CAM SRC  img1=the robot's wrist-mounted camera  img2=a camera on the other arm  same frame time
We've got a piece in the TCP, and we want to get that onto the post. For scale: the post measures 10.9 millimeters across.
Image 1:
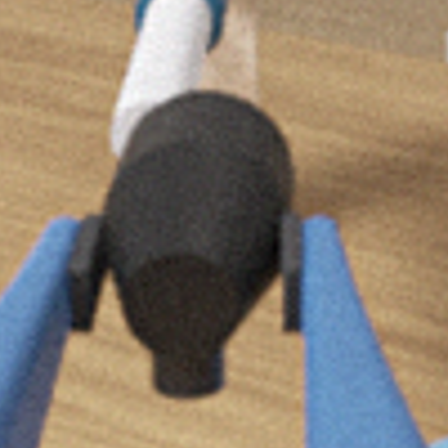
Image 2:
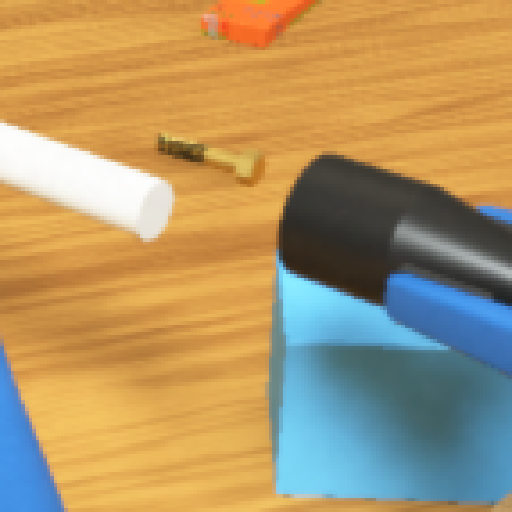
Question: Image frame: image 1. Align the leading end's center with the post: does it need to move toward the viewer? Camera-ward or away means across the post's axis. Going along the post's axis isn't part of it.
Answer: no
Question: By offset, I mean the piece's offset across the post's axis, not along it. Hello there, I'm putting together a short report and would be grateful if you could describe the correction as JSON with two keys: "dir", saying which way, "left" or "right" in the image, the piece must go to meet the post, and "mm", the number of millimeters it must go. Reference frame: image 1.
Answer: {"dir": "left", "mm": 8}
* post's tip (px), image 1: (150, 137)
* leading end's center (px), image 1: (207, 173)
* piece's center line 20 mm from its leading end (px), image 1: (195, 232)
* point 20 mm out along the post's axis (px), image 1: (138, 188)
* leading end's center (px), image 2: (311, 213)
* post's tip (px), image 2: (155, 210)
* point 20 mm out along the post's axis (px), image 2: (251, 246)
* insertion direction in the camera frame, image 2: [-0.75, -0.30, 0.59]
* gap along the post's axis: 26 mm
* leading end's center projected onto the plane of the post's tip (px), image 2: (185, 170)
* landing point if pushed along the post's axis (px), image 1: (216, 108)
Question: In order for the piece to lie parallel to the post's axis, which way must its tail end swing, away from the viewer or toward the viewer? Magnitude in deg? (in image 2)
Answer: 1° away
